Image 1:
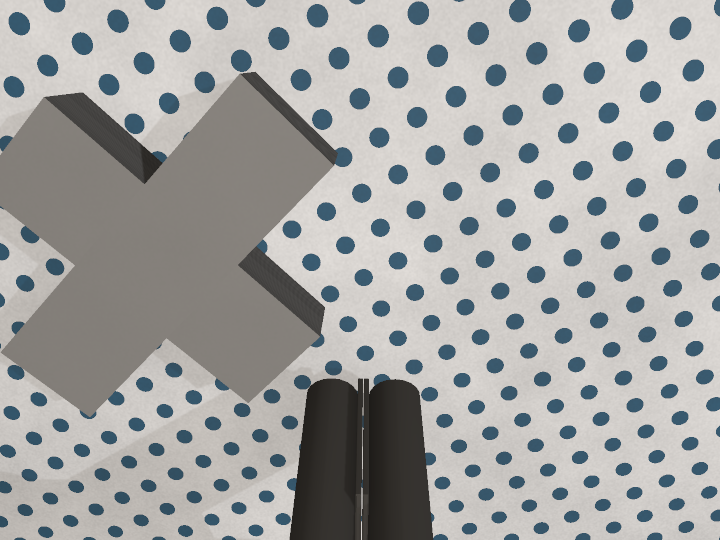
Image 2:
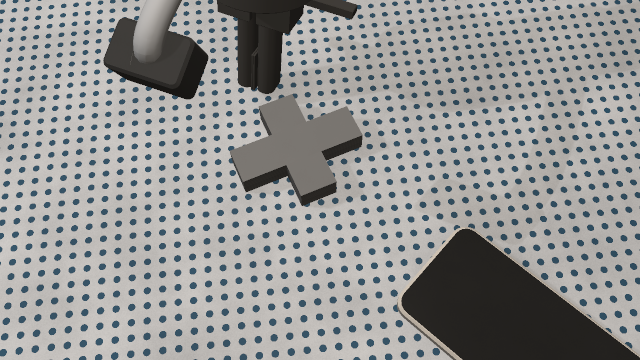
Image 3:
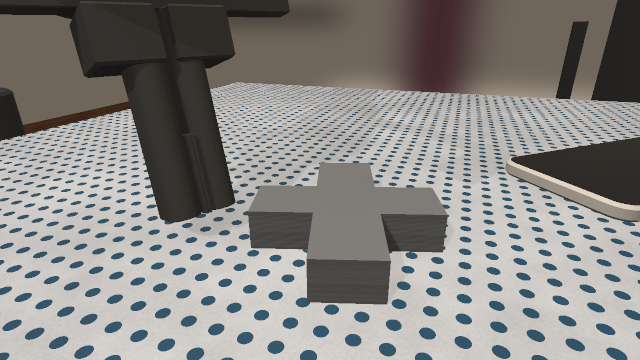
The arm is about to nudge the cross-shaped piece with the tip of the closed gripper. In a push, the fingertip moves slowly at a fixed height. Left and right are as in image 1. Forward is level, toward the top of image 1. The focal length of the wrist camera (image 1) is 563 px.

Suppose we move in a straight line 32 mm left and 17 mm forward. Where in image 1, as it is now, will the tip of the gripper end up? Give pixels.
(230, 346)

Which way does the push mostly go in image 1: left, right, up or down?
left

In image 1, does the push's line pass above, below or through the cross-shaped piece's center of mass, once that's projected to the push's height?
Below it

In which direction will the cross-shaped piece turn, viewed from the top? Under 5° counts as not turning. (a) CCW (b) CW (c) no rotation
b
